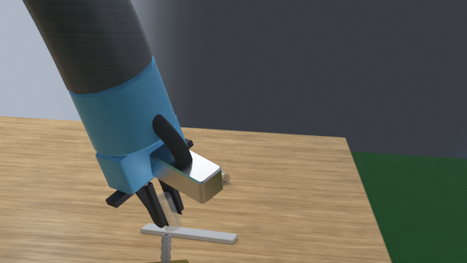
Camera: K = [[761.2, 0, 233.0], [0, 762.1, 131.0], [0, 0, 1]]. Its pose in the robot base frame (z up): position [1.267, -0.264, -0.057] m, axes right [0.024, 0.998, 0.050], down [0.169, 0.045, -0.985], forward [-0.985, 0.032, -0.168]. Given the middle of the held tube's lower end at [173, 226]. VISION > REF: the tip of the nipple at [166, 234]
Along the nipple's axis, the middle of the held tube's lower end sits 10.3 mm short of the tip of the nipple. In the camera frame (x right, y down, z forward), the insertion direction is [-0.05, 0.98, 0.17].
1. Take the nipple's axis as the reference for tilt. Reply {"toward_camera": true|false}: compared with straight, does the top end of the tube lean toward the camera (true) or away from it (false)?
{"toward_camera": true}

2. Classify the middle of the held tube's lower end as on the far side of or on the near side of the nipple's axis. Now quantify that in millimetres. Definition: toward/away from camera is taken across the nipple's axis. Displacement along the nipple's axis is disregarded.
Unclear from this view: probably between 17.0 mm to the near side and 4.0 mm to the near side. A closer look or another angle would help.

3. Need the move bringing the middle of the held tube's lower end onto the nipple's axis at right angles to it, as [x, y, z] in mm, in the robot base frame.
[-6.1, -6.1, 0.0]

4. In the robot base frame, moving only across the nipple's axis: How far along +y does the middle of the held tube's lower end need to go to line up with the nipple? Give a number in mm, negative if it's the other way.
-6.1

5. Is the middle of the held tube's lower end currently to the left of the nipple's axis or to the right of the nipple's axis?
Right

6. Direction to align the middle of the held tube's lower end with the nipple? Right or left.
Left

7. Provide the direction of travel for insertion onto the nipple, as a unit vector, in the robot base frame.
[0.00, 0.00, -1.00]

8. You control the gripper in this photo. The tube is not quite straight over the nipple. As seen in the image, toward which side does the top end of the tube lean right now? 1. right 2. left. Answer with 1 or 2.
2
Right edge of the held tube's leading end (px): [181, 223]
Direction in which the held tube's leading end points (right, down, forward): [0.27, 0.83, 0.49]
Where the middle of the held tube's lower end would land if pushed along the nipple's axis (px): [172, 237]
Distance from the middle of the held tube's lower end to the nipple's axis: 8.6 mm
